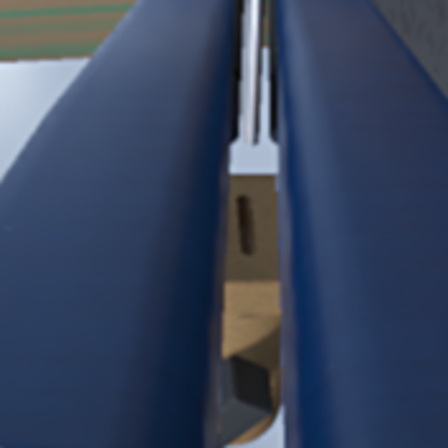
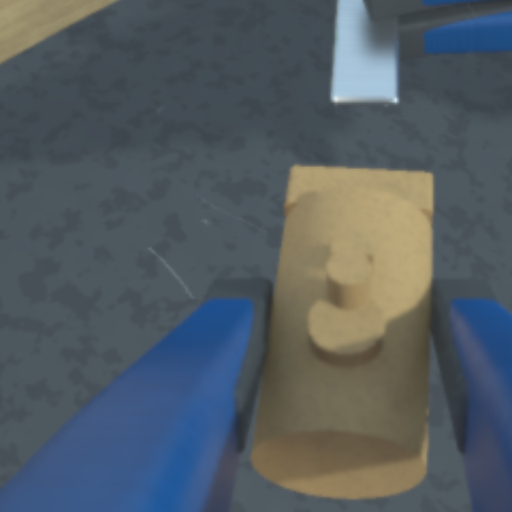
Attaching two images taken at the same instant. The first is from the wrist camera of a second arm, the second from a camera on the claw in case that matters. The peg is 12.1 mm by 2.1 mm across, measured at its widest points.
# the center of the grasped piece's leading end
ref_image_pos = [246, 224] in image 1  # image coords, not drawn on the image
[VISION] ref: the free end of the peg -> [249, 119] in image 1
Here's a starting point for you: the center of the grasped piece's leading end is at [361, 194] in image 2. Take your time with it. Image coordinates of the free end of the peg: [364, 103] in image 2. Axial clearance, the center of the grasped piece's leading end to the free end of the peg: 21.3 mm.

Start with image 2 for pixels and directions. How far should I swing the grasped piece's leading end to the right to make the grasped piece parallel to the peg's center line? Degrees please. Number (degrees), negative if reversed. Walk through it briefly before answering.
Leading end at [361, 194]
30 mm back along its center line: [348, 350]
If it were straight, that would be at [356, 355]
The difference has a component of 7.9 px to the left
At about 7.07 px/mm, that's 7.9 / 7.07 = 1.1 mm
Its tail end leans asin(1.1 / 30) = 2° that way, so its leading end points to the right
=> -2
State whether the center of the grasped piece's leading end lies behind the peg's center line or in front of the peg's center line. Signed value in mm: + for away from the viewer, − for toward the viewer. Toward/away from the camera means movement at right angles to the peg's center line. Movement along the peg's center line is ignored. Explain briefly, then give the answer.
Image 2: leading end at [361, 194], peg at [364, 103]
Image 1: leading end at [246, 224], peg at [249, 119]
Let g be the gap along the axis, d the offset away from image 2's camera, and s the offset to the right in image 2
s ≈ -0.1 mm
In image 2 it looks 14.7 mm out along the axis: 0.69 g + 0.73 d = 14.7
In image 1 it looks 0.1 mm across the axis (right is positive): 0.99 d + 0.11 s = 0.1
Solving: g = 21.2 mm, d = 0.1 mm
=> 0.1
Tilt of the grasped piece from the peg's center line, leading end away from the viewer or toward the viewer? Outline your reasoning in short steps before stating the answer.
If it were straight, the grasped piece would be seen about 49° from end-on
It's seen about 47° from end-on
Its tail end leans 49 - 47 = 2° toward the viewer, so its leading end points away from the viewer
=> Away
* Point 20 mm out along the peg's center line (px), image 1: [245, 218]
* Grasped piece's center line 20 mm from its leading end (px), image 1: [237, 303]
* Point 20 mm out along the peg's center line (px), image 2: [362, 188]
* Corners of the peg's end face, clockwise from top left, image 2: [334, 100], [395, 102], [395, 106], [334, 105]
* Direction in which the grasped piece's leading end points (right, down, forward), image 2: [0.07, -0.83, 0.55]
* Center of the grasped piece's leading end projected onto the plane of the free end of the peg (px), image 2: [364, 103]
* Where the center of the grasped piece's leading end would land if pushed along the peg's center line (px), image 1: [249, 119]
